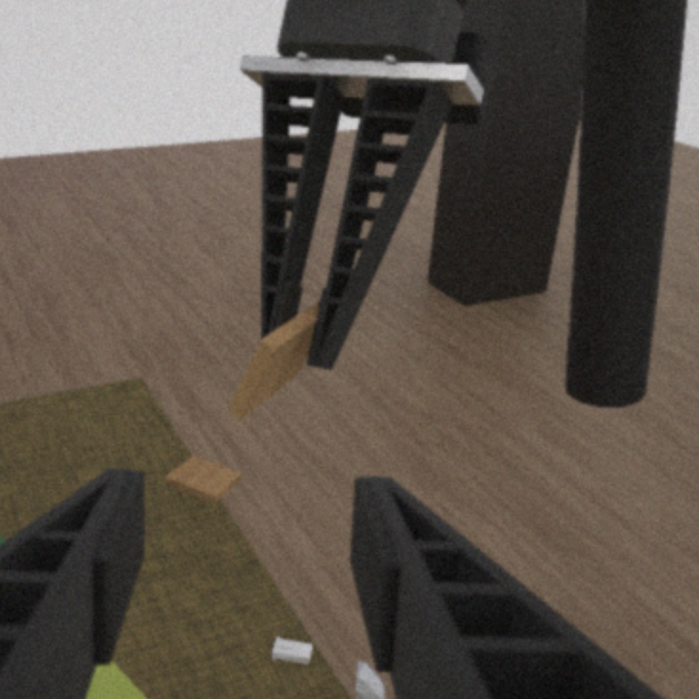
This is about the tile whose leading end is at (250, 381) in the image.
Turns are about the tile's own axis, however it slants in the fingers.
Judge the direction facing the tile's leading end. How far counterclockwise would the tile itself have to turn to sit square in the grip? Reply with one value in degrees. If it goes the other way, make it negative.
+26

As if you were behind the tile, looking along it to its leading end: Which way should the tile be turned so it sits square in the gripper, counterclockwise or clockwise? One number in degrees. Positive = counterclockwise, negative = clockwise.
-26

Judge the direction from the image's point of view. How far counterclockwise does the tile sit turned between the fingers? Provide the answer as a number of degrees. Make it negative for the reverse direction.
-26

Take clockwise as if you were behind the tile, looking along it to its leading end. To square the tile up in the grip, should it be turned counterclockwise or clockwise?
Clockwise
